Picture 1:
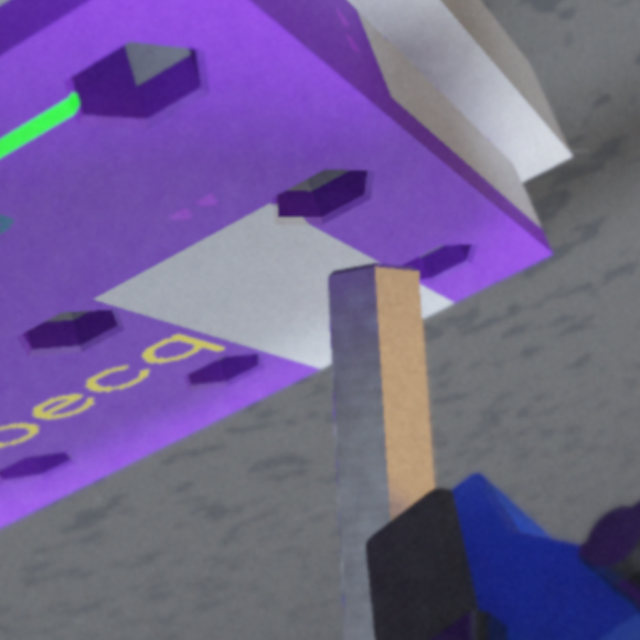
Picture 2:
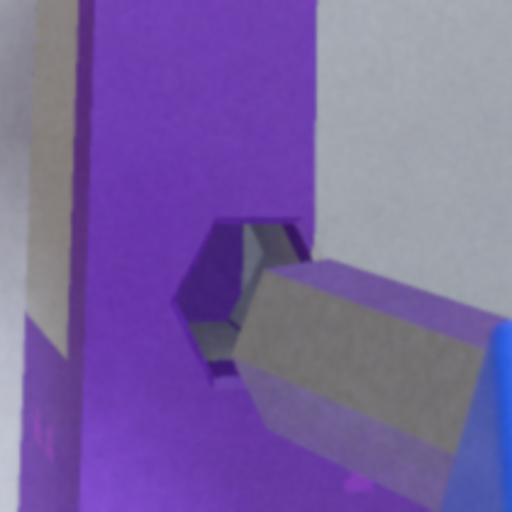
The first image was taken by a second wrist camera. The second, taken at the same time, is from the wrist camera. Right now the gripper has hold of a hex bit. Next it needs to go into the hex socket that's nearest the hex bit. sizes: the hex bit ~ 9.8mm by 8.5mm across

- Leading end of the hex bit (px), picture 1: (372,274)
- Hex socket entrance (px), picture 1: (323,198)
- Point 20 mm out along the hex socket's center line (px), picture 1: (389,382)
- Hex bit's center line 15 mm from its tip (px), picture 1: (381,431)
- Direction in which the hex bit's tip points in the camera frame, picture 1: [-0.07, -0.96, 0.27]
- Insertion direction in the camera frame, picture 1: [-0.34, -0.86, 0.37]
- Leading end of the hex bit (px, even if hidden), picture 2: (292,339)
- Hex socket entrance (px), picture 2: (258,302)
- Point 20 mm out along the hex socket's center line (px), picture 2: (411,415)
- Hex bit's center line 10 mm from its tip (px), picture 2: (421,392)
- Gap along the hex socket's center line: 9.4 mm
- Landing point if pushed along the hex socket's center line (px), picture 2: (231,293)
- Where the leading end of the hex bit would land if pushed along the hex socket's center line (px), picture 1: (341,191)

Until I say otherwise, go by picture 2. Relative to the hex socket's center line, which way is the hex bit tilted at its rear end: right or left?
Right

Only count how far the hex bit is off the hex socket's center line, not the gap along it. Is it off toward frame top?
Yes

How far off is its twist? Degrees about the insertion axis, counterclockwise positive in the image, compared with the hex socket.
+2.5

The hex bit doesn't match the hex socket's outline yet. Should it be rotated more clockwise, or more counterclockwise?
It should be rotated more clockwise.
